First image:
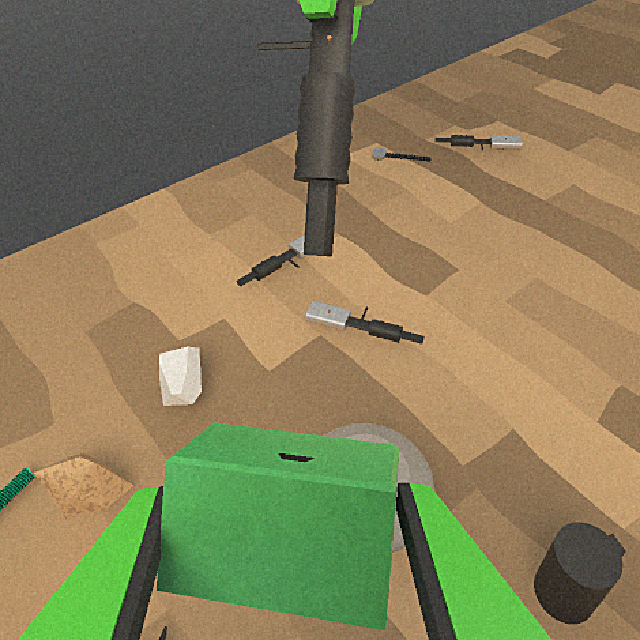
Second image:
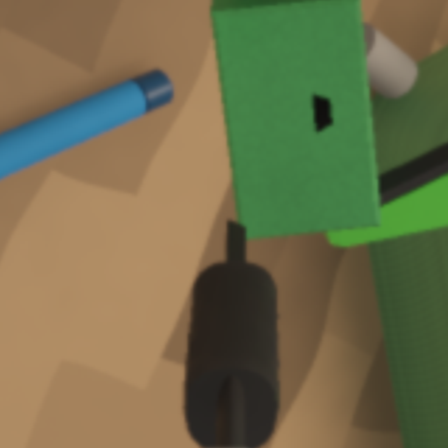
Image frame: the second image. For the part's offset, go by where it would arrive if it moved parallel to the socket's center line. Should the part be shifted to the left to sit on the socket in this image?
No
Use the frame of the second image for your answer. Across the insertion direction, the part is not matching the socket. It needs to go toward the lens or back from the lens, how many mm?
Toward the lens, 1.3 mm.
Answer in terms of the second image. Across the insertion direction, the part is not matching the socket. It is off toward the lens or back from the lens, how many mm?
Back from the lens, 1.3 mm.
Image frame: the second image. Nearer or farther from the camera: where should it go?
nearer
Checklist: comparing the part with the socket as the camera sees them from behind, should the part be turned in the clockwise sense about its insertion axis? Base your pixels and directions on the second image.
No
